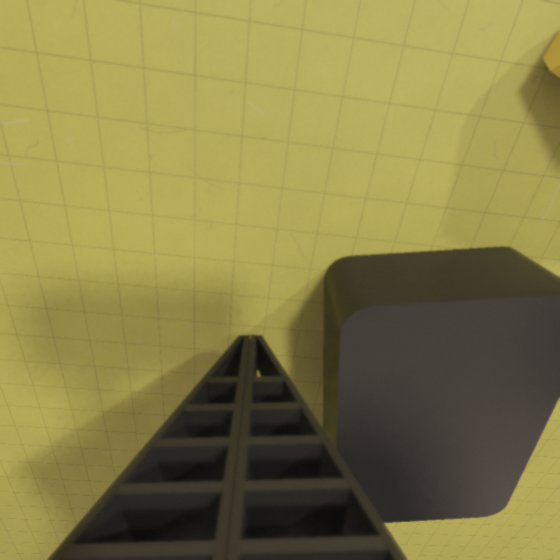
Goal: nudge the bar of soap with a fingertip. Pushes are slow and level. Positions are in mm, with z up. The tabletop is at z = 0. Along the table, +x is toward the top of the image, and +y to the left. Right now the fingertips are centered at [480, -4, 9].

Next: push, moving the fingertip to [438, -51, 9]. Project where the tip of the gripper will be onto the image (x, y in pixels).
[387, 440]

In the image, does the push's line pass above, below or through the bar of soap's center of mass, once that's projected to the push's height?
Below it

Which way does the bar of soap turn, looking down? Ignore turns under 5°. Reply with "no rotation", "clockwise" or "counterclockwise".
counterclockwise

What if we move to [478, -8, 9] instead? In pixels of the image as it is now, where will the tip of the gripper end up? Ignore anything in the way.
[267, 355]
